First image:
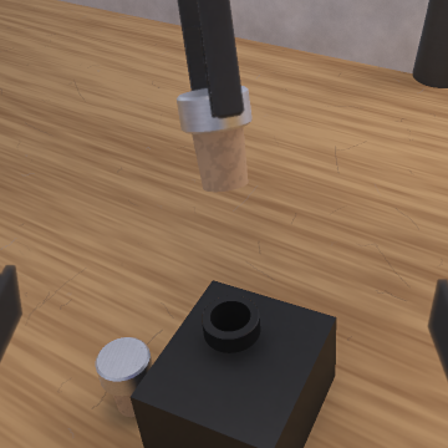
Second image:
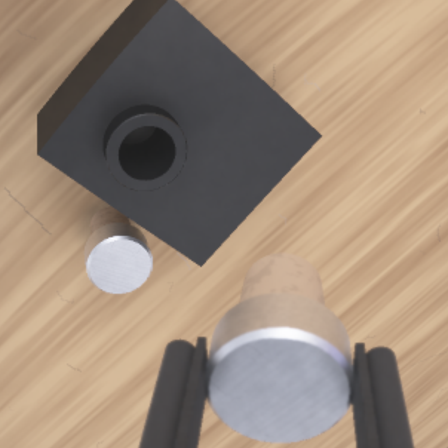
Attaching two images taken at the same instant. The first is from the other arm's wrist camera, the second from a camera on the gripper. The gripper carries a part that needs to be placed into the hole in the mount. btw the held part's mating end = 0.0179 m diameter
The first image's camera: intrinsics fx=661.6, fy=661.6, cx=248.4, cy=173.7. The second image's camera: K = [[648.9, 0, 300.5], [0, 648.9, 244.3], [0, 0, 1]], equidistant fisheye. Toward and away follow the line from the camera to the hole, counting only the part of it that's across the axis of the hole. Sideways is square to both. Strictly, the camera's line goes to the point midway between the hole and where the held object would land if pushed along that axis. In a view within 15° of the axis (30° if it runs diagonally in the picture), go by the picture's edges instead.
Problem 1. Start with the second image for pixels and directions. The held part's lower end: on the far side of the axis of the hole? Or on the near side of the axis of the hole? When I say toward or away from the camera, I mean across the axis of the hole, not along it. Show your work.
The second image: leading end at (282, 287), hole at (147, 153)
The first image: leading end at (225, 185), hole at (230, 315)
Let g be the gap along the axis, d the offset away from the second image's camera, and s the offset to the right in the second image
s ≈ 13.6 mm
In the second image it looks 36.5 mm out along the axis: 0.4 g + 0.92 d - 0.08 s = 36.5
In the first image it looks 45.6 mm out along the axis: 0.68 g - 0.43 d - 0.59 s = 45.6
Solving: g = 82.1 mm, d = 5.2 mm
Answer: far side

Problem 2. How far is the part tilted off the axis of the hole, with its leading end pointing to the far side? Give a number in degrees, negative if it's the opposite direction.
12

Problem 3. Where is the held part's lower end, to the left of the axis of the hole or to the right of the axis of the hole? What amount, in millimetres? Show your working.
Leading end at (282, 287), hole at (147, 153)
Gap along the axis ≈ 82.6 mm
Pushed straight in, it lands at (192, 146)
Its miss has a component of 43.6 px right
Scale that way ≈ 3.2 px/mm
Offset = 43.6 / 3.2 = 13.6 mm
Answer: 13.6 mm right

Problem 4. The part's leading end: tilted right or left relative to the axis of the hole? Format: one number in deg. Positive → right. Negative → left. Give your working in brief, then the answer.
Leading end at (282, 287)
30 mm back along its center line: (279, 379)
If it were straight, that would be at (342, 379)
The difference has a component of 54.5 px left
At about 5.82 px/mm, that's 54.5 / 5.82 = 9.4 mm
Its tail end leans asin(9.4 / 30) = 18° that way, so its leading end points right
Answer: 18
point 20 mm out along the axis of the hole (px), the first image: (226, 283)
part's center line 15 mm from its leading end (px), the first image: (219, 144)
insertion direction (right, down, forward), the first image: [0.06, 0.81, 0.58]
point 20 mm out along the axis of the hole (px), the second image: (158, 179)
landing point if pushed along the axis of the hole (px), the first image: (241, 339)

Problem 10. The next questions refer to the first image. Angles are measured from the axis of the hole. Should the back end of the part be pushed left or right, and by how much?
Right, 2°

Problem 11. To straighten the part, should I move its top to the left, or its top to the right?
Top to the right

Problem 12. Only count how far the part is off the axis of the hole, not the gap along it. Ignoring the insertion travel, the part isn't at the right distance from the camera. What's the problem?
It's too close to the camera.

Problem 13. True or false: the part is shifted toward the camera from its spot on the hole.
True
